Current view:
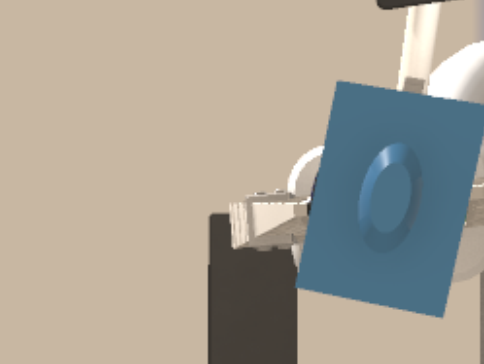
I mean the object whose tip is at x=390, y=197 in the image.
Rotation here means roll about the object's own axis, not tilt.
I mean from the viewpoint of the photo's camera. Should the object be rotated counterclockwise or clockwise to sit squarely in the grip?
counterclockwise
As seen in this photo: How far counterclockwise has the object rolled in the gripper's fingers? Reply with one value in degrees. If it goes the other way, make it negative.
-16.5
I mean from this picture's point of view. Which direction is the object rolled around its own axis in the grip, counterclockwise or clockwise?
clockwise
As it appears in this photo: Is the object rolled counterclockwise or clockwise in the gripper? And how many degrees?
clockwise, 16.5°
